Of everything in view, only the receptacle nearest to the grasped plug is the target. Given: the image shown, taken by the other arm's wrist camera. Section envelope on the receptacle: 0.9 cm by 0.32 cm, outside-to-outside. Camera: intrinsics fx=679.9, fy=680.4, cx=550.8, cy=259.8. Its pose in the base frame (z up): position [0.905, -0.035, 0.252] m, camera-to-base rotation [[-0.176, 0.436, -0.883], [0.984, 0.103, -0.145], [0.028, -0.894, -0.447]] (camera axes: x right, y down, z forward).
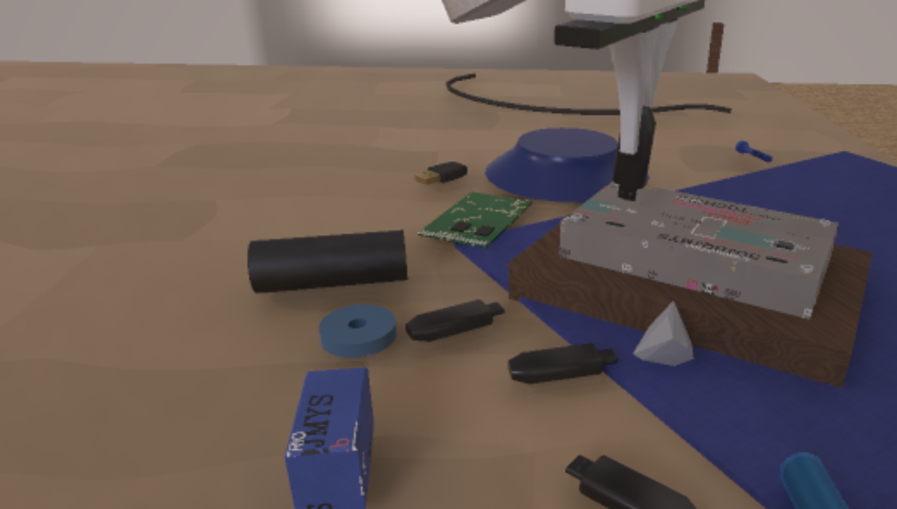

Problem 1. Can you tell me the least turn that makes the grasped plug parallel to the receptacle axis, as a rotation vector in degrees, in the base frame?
[4, -1, 0]

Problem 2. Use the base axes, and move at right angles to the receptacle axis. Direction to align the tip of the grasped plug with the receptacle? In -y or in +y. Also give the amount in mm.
-y, 3.8 mm

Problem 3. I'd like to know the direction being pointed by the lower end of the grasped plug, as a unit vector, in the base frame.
[-0.02, -0.07, -1.00]

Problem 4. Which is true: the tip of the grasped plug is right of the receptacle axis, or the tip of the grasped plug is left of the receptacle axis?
Right

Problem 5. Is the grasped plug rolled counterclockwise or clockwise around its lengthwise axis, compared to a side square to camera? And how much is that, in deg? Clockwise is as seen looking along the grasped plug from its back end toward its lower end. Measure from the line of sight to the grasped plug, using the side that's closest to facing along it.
Hard to tell from this view: probably between 36° clockwise and 7° counterclockwise. A closer look or another angle would help.

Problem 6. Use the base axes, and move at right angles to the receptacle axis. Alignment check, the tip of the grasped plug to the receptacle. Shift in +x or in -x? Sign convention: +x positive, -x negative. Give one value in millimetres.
2.7

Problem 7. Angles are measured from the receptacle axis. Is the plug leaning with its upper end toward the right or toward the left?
Its upper end is leaning toward the right.

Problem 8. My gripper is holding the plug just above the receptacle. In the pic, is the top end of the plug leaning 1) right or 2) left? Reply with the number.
1

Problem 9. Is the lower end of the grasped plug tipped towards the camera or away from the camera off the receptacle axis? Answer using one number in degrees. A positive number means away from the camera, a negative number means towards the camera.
1

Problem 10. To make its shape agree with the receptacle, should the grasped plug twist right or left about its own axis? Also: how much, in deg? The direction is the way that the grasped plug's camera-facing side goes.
Can't tell exactly from this view: probably between 13° left and 30° right. A closer look or another angle would help.

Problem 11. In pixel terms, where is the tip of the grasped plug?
(626, 198)

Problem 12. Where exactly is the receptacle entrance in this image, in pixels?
(615, 224)

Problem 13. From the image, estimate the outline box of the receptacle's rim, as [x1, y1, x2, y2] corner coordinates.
[605, 221, 624, 226]

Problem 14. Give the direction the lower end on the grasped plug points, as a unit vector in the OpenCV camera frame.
[-0.10, 0.88, 0.47]

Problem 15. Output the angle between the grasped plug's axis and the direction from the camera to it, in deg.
68°

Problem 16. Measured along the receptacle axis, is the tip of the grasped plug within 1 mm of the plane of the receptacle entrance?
No

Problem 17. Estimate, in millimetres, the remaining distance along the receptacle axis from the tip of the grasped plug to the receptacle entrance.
11.3 mm

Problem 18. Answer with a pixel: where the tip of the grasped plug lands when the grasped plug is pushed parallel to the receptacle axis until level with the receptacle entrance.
(624, 222)

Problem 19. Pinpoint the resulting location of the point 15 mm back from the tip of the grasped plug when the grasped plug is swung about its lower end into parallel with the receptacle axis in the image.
(629, 166)
